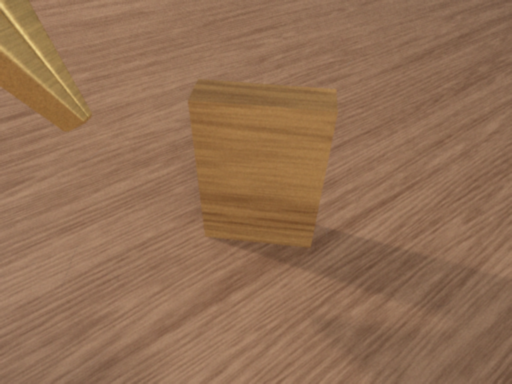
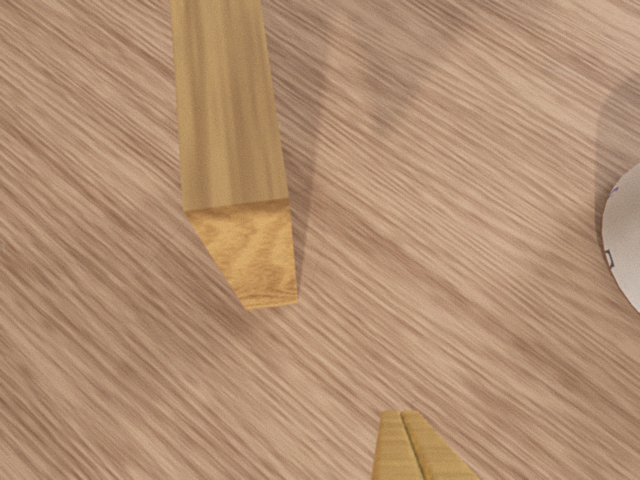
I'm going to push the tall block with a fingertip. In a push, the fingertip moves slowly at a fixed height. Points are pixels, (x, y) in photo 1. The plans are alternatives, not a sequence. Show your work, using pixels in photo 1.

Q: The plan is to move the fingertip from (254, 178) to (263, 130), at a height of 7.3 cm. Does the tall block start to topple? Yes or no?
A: Center of mass: (261, 173)
The push is 7.3 cm up, and the edge of the base is 1.0 cm past the center of mass.
Tipping takes table friction over about 0.1, and most tables have more.
Answer: Yes

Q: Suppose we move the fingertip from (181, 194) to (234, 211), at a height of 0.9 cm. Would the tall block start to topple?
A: Center of mass: (261, 173)
The push is 0.9 cm up, and the edge of the base is 3.2 cm past the center of mass.
Tipping takes table friction over about 3.6, and most tables have less.
Answer: No.
